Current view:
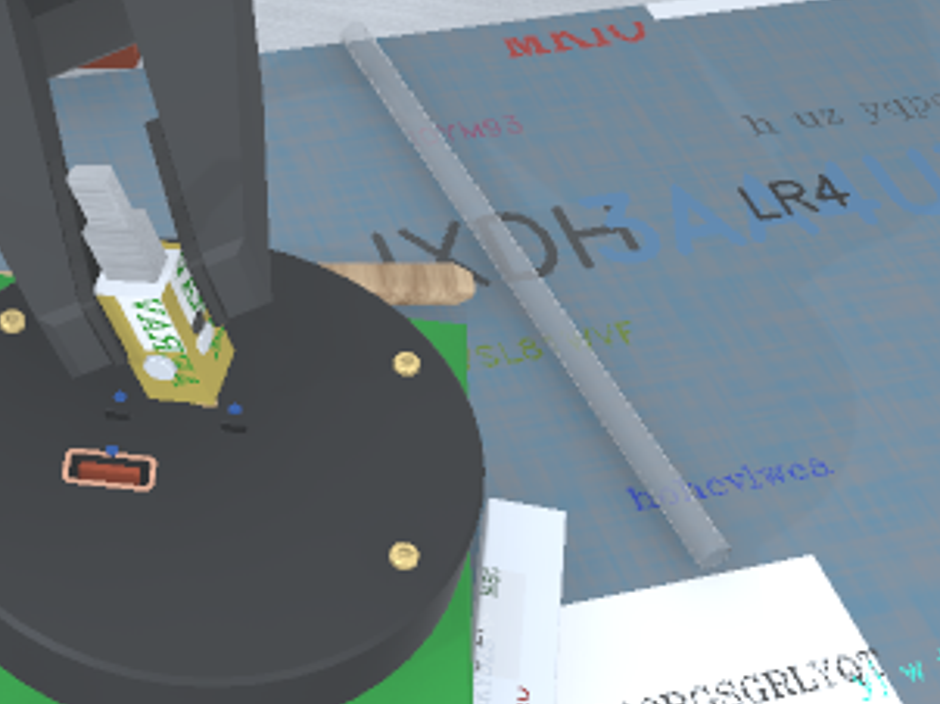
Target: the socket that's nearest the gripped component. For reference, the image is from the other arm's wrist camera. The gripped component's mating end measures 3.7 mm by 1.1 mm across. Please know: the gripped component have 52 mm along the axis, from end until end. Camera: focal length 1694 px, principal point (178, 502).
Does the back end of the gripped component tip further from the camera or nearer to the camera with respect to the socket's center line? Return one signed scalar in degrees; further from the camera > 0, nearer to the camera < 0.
-5

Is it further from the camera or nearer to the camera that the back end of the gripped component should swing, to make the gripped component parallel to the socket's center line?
Further

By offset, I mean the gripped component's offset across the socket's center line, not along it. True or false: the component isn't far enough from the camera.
True

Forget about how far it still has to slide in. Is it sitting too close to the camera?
Yes

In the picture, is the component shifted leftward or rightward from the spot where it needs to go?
It's shifted leftward.

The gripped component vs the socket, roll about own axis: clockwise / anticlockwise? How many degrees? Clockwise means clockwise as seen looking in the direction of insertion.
Hard to tell from this view: probably between 48 degrees clockwise and 6 degrees clockwise. A closer look or another angle would help.

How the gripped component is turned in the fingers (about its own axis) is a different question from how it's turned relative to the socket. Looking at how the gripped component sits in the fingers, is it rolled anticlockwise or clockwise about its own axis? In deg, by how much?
Can't tell exactly from this view: somewhere between 58 degrees clockwise and 16 degrees clockwise. I'd look again from closer, or from another side.
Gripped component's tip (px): (206, 403)
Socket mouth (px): (233, 427)
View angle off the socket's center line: 40 degrees
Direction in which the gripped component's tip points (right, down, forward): [0.31, 0.54, 0.78]
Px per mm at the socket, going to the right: 6.2
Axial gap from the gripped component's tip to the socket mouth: 8 mm
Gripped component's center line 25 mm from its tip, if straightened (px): (218, 290)
